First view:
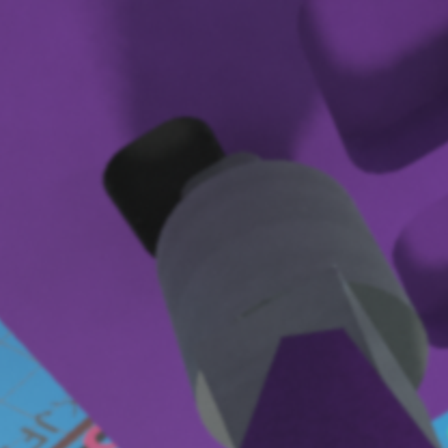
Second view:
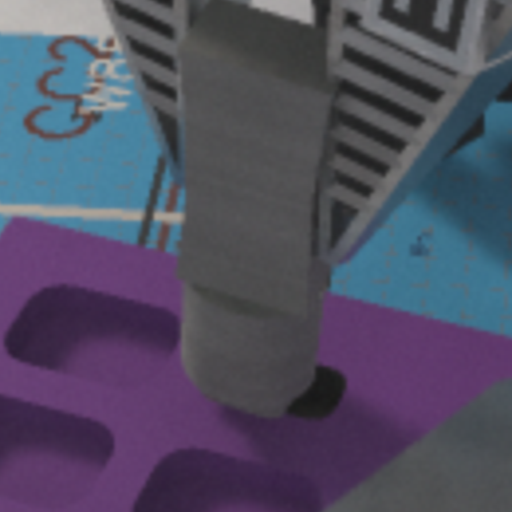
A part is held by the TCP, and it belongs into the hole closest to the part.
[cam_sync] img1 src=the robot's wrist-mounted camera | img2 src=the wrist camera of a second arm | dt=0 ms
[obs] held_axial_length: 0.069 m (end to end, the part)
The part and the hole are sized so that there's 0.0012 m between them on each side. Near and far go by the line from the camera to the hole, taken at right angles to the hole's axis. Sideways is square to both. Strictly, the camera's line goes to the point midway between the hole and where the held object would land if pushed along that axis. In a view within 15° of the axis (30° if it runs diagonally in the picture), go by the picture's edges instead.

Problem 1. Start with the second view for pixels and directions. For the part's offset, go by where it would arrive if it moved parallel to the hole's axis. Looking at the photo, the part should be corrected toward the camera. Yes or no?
No
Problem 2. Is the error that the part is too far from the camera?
No
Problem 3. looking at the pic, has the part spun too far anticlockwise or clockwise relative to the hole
anticlockwise
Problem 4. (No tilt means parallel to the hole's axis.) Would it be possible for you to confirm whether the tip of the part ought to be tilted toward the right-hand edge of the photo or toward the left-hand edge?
It ought to be tilted toward the right-hand edge.
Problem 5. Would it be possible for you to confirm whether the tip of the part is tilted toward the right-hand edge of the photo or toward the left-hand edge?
It is tilted toward the left-hand edge.
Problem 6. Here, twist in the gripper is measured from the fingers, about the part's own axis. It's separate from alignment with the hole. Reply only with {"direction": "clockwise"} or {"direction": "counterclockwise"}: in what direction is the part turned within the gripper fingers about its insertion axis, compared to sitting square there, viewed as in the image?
{"direction": "counterclockwise"}
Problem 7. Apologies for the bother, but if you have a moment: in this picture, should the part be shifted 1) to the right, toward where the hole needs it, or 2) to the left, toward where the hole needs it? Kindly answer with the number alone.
1
